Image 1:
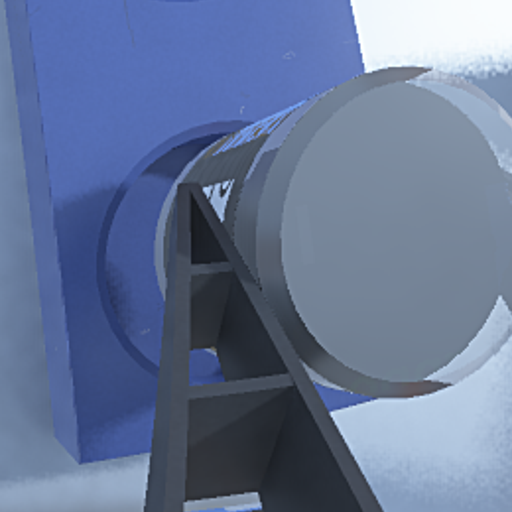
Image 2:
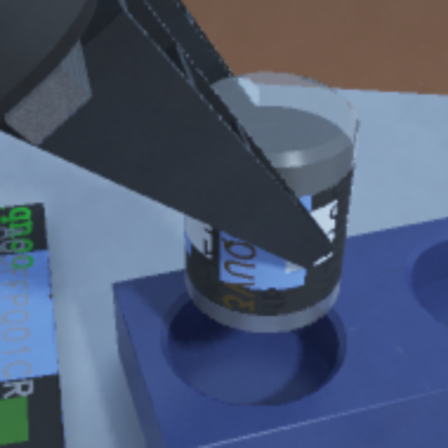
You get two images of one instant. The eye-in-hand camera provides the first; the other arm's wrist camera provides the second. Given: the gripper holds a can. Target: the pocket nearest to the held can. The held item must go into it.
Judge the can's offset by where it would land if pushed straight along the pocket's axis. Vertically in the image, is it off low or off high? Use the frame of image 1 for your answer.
High
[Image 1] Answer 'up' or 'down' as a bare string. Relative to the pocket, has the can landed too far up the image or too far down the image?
up
